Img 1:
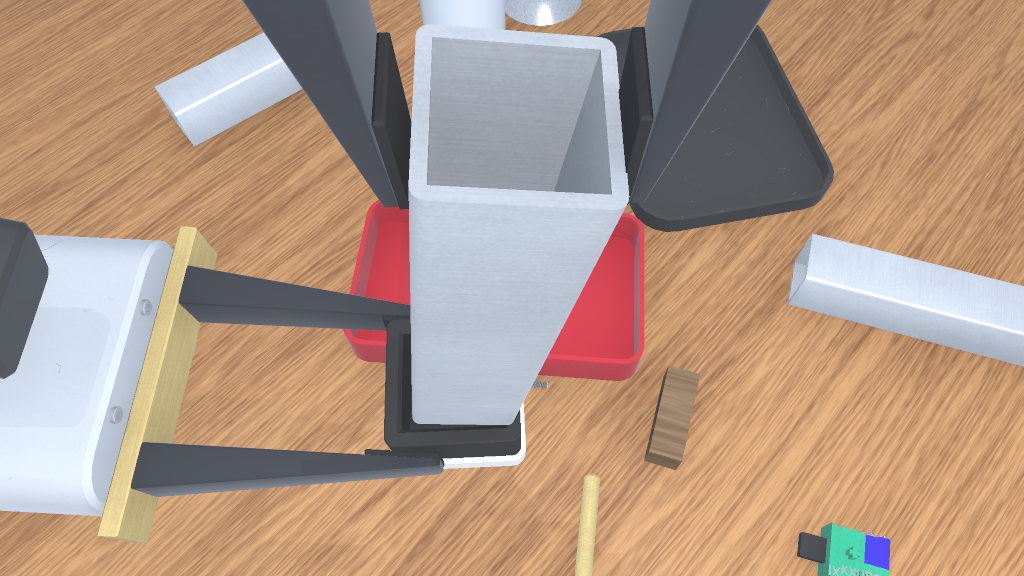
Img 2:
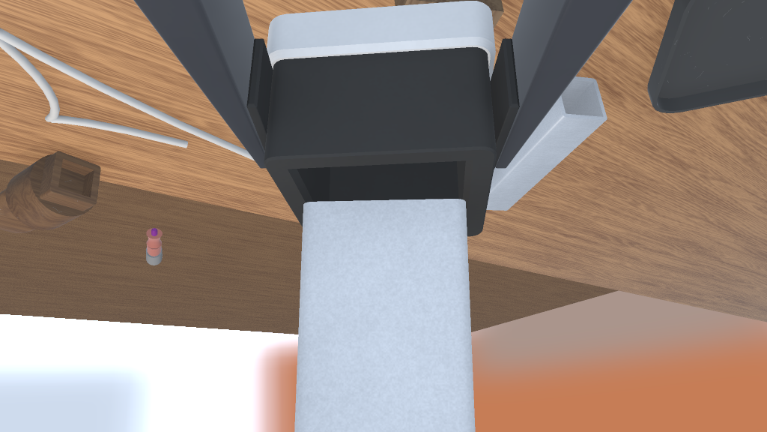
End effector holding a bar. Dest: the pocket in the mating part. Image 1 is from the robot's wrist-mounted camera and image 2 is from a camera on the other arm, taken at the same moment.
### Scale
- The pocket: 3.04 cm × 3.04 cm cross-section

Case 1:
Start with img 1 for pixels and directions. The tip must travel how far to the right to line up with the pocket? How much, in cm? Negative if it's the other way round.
-0.38
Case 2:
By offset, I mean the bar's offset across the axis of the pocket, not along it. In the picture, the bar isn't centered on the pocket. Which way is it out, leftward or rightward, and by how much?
Rightward, 3.8 mm
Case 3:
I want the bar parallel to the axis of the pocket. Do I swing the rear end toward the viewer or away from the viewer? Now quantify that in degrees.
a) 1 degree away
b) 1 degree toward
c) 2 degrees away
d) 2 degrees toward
c
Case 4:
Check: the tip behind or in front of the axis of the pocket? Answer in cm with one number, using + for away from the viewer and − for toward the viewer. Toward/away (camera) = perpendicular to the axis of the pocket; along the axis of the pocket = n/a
-0.11
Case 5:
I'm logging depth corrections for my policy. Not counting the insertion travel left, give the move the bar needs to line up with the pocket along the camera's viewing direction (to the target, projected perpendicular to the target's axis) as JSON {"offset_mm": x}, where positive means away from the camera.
{"offset_mm": 1.1}
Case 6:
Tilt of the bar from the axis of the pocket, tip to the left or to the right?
left
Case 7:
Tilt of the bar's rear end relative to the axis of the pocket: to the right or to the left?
right
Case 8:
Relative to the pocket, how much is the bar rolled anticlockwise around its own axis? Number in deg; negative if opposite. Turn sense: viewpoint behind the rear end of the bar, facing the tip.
-2
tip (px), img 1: x=464, y=375
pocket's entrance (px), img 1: x=451, y=377
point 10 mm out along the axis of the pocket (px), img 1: x=448, y=367
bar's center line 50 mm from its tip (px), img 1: x=477, y=313
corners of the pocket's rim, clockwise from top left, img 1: x=402, y=332, x=499, y=328, x=503, y=424, x=400, y=429
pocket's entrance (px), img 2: x=387, y=203
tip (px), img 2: x=388, y=221
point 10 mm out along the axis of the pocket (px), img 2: x=387, y=250
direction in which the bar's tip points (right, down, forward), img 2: [0.00, -0.97, 0.26]
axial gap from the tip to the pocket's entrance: 0.23 cm
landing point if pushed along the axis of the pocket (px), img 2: x=388, y=211
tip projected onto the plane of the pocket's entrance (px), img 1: x=464, y=377
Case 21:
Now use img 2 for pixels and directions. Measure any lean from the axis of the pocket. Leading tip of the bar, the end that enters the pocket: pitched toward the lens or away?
Toward the lens
